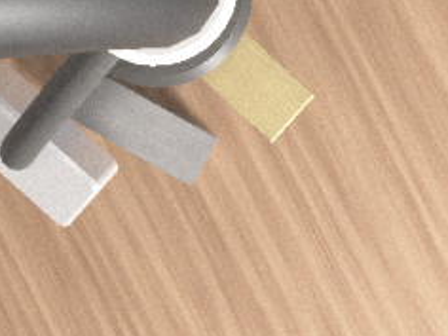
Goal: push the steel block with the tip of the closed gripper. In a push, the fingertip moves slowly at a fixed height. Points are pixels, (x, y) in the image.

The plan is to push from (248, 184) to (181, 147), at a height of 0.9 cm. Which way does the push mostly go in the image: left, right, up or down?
left

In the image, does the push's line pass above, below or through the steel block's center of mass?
Through it

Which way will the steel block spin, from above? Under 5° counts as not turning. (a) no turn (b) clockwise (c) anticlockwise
a
